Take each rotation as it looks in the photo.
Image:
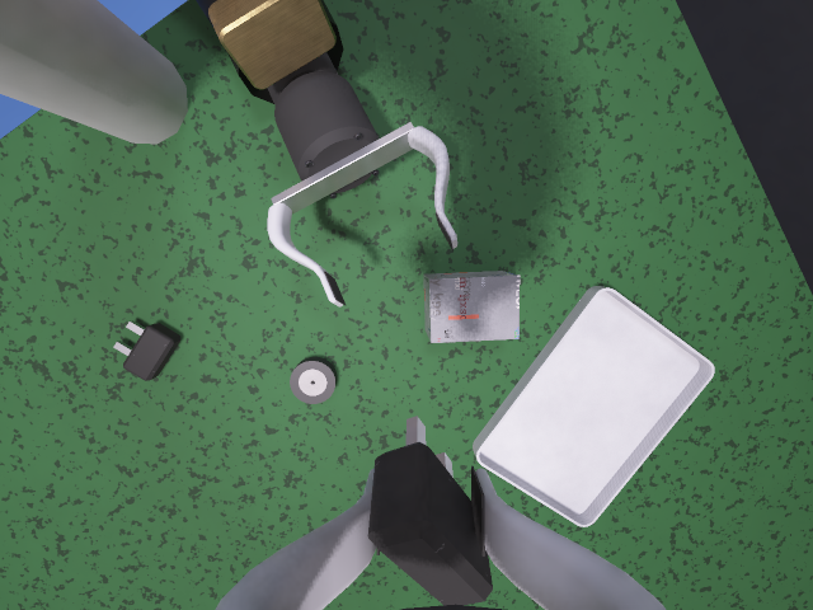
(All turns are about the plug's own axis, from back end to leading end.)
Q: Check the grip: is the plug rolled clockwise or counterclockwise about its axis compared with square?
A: Counterclockwise
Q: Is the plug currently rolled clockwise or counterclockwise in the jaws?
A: Counterclockwise
